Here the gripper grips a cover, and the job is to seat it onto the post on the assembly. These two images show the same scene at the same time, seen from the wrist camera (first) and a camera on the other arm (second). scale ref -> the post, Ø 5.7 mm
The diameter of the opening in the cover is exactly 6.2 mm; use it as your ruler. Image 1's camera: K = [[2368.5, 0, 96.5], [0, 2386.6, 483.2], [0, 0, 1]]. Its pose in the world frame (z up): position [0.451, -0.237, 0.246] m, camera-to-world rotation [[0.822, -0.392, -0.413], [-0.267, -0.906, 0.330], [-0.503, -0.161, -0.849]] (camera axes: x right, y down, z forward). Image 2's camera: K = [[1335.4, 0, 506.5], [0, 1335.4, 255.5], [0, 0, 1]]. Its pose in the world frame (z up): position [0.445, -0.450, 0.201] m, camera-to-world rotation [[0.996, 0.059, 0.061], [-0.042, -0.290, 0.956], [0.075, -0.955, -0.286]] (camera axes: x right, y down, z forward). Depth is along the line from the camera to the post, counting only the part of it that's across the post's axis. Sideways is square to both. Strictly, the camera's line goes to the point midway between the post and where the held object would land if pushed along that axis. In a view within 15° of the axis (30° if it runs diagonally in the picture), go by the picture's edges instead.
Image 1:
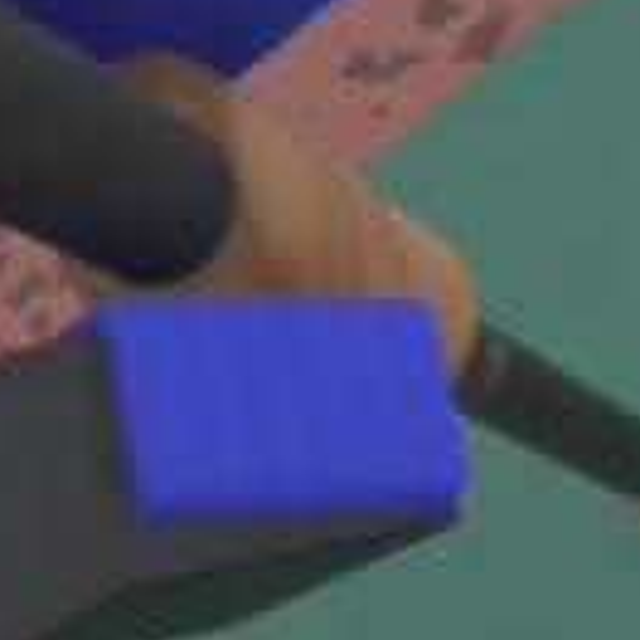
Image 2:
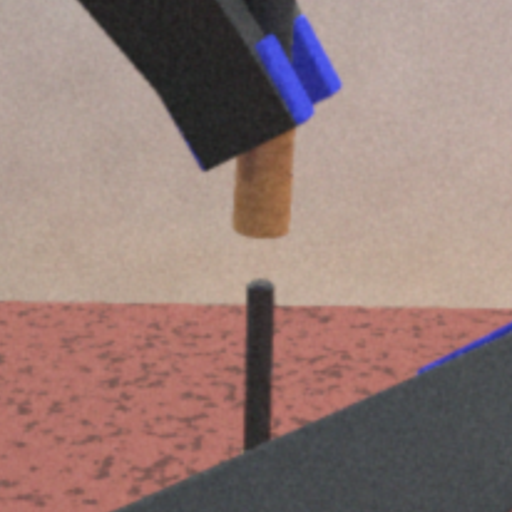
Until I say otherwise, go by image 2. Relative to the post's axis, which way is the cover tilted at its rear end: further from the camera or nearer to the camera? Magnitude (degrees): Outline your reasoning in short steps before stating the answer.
If it were straight, the cover would be seen about 74° from end-on
It's seen about 70° from end-on
Its rear end leans 74 - 70 = 4° nearer to the camera, so its leading end points further from the camera
=> 4 deg nearer
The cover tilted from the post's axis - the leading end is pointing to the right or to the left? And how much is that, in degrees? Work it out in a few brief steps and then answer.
Leading end at (260, 229)
30 mm back along its center line: (269, 84)
If it were straight, that would be at (264, 82)
The difference has a component of 5.4 px to the right
At about 5.22 px/mm, that's 5.4 / 5.22 = 1.0 mm
Its rear end leans asin(1.0 / 30) = 2° that way, so its leading end points to the left
=> 2 deg left
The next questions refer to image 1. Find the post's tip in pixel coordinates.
(457, 361)
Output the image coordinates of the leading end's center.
(381, 323)
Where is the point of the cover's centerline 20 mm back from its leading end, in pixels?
(241, 247)
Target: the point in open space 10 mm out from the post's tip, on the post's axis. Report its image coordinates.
(392, 325)
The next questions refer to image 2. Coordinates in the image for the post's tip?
(260, 282)
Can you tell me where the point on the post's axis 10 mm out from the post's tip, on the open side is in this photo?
(261, 235)
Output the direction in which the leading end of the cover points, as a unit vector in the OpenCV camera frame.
[-0.12, 0.93, 0.34]
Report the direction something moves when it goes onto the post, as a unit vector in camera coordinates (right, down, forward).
[-0.07, 0.96, 0.29]
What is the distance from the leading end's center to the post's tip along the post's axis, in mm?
11.1
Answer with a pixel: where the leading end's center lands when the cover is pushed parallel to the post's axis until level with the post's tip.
(259, 282)
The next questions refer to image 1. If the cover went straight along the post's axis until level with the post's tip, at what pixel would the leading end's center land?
(454, 363)
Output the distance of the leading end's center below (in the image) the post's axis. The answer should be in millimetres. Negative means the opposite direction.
0.2
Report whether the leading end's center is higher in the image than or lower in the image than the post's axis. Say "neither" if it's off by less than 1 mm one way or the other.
neither
